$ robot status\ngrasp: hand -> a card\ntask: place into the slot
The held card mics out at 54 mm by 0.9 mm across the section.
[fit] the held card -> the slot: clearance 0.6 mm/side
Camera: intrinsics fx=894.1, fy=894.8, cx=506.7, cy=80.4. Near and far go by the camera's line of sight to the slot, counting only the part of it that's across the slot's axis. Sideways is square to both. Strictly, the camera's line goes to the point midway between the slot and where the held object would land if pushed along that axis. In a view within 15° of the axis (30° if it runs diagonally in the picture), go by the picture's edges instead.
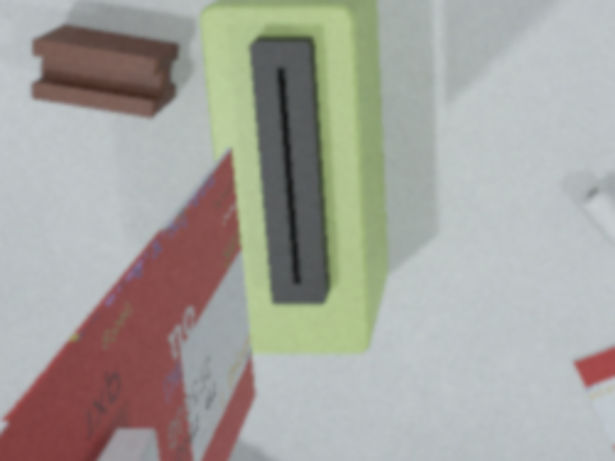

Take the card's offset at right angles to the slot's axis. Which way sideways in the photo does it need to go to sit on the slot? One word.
left

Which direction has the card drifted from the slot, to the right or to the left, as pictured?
It has drifted to the right.

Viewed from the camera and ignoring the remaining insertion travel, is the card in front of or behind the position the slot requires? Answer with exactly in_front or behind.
behind
